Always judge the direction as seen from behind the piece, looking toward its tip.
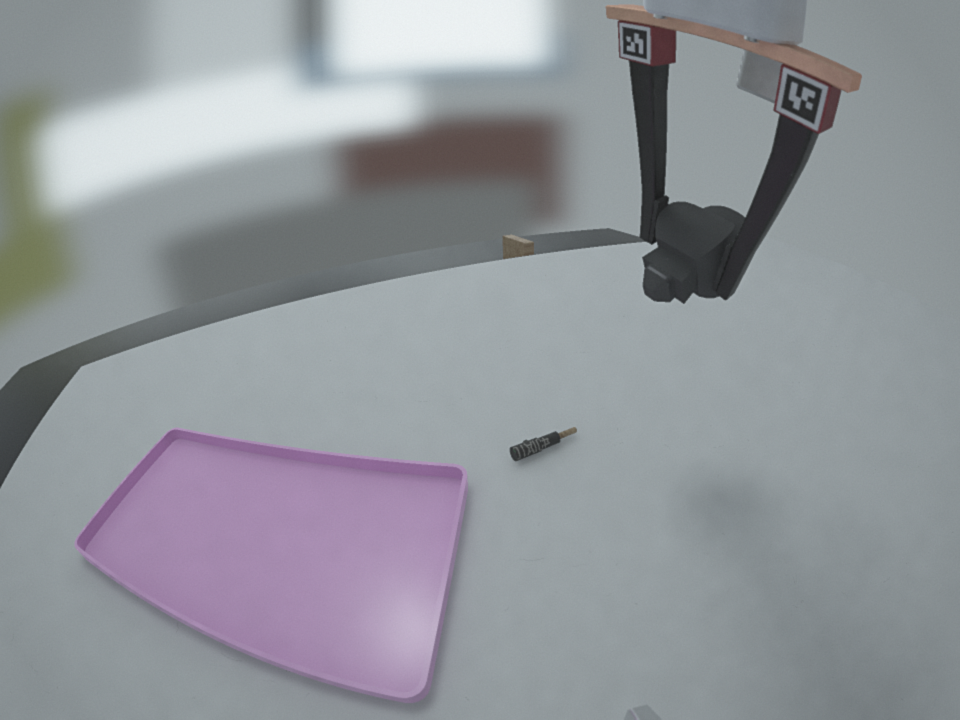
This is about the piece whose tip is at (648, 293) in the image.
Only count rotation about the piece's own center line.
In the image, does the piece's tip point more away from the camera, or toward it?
toward
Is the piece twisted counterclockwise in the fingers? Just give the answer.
no
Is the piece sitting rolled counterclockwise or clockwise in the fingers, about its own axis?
clockwise
